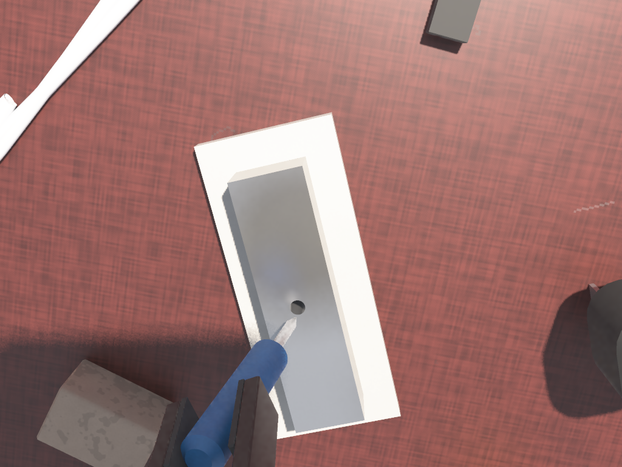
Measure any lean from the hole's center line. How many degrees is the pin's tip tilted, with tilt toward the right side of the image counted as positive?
12.4°
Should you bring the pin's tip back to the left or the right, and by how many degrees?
The left, 12.4°
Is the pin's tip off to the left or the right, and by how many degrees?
The right, 12.4°
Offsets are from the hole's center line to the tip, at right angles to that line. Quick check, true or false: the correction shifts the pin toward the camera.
True
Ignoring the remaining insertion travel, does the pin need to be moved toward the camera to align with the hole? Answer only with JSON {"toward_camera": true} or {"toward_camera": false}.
{"toward_camera": true}
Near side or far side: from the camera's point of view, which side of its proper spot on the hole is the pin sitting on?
Far side
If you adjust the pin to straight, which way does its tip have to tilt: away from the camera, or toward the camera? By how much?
Away from the camera, 6.6 degrees
